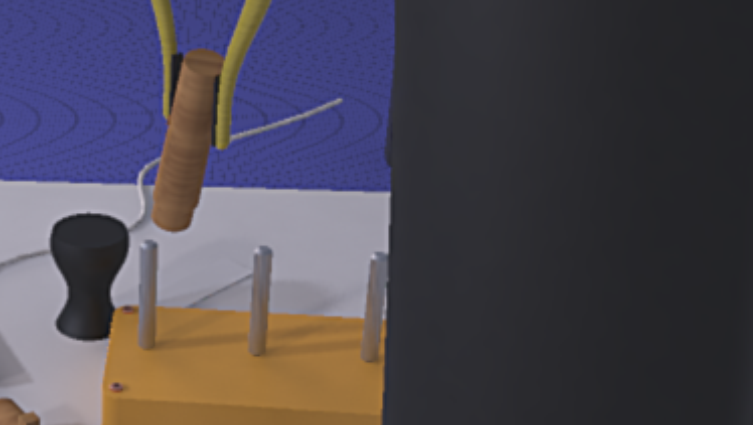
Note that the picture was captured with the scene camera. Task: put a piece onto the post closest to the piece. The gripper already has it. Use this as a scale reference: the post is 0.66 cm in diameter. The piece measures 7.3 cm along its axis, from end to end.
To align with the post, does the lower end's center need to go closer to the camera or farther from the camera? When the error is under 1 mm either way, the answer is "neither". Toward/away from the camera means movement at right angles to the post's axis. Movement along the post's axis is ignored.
closer

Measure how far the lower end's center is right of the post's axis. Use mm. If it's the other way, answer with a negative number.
7.8

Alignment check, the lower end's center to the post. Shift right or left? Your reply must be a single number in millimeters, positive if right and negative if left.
-7.8

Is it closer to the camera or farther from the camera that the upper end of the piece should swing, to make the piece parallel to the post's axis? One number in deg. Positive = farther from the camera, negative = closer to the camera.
16

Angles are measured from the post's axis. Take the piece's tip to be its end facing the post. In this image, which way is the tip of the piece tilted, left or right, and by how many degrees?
Left, 7 degrees

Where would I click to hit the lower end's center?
[171, 218]

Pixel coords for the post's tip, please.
[149, 242]

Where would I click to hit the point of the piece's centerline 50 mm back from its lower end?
[194, 113]

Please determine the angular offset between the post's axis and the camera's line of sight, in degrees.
62°

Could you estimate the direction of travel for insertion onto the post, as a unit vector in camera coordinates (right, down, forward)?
[0.02, 0.88, 0.47]

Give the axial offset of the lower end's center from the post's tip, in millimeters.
7.5 mm

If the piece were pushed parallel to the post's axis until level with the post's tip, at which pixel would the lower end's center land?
[170, 236]

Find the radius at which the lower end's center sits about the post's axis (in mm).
9.2 mm
